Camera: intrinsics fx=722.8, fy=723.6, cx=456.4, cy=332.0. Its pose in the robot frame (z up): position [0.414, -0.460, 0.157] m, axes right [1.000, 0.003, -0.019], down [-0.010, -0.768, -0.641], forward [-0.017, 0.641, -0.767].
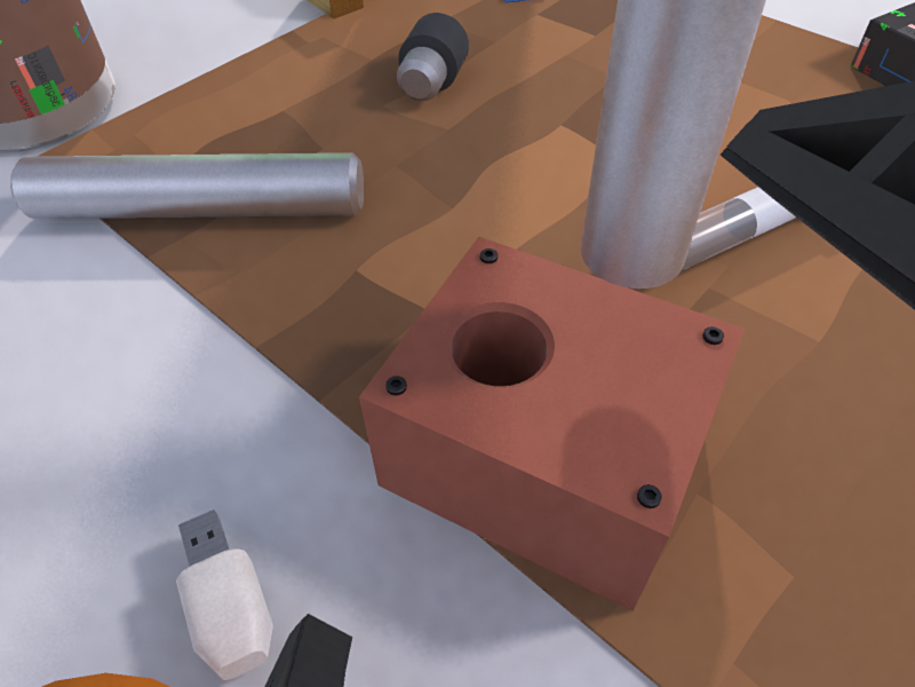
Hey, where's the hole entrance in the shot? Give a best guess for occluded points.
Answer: (499, 343)
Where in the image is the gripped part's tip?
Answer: (630, 258)
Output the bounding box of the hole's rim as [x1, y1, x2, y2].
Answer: [451, 307, 547, 382]
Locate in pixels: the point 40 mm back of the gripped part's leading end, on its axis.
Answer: (674, 68)
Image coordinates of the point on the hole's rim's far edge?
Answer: (506, 307)
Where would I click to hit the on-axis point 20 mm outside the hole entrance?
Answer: (501, 277)
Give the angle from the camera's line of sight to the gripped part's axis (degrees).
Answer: 47°
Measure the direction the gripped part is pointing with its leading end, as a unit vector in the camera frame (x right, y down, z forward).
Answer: [0.02, 0.64, 0.77]
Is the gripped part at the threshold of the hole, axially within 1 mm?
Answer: no
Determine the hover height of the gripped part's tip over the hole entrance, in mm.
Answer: 21 mm
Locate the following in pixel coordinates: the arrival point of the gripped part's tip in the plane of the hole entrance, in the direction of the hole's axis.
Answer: (614, 327)
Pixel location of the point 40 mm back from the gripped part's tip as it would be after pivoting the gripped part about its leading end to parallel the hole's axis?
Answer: (674, 68)
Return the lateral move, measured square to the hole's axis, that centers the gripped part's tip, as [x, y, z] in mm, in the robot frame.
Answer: [-25.1, -4.1, 0.0]
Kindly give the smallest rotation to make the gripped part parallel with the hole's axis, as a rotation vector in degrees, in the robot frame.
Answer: [0, 0, 0]
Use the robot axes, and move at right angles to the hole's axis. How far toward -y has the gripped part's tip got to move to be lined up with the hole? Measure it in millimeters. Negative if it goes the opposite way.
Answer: 4
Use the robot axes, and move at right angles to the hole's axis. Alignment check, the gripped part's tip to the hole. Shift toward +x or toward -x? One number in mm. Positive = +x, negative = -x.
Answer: -25
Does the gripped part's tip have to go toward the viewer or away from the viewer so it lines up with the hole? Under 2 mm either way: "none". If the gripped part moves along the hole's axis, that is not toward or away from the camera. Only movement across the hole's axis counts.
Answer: toward
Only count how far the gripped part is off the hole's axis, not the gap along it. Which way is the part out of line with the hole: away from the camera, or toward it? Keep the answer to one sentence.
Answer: It is out of line away from the camera.
